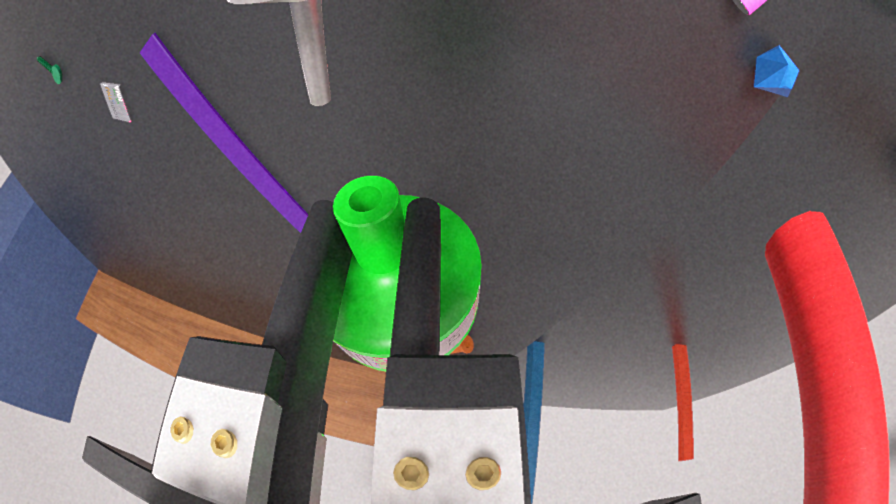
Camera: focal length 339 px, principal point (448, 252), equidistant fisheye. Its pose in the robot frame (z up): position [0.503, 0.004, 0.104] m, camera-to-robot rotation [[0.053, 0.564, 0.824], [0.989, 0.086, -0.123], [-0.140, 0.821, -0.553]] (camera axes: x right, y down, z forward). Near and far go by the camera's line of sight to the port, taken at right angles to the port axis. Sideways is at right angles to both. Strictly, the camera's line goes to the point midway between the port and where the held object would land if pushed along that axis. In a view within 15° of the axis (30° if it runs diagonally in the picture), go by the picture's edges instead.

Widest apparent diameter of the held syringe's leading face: 21 px
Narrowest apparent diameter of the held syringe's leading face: 11 px
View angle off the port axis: 44°
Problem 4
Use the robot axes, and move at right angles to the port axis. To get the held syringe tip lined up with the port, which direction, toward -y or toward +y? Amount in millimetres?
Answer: +y, 3 mm
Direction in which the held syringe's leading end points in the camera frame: [-0.09, 0.51, 0.86]
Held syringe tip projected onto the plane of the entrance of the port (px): (352, 191)
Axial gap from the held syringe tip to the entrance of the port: 23 mm
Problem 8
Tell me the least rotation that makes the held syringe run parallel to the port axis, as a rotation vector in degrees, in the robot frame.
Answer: [0, -1, 7]
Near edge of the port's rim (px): (369, 210)
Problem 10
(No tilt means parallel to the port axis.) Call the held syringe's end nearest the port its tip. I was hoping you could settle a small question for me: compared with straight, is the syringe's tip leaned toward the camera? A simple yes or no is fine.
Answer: No
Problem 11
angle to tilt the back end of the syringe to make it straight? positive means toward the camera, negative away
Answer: -4°
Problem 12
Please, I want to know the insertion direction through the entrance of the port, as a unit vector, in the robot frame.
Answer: [1.00, -0.02, -0.03]
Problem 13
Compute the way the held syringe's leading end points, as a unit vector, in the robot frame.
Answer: [0.99, -0.15, -0.04]
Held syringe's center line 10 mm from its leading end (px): (311, 47)
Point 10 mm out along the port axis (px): (353, 163)
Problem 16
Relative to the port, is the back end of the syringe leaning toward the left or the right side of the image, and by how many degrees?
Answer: Toward the right side, 6 degrees
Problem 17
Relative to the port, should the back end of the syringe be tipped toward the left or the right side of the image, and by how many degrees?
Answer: Toward the left side, 6 degrees
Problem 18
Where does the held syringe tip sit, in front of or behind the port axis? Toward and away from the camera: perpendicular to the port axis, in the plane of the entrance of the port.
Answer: Behind
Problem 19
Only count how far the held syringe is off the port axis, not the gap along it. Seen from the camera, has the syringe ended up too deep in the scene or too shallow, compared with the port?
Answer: Too deep
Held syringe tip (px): (320, 99)
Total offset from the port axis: 4 mm
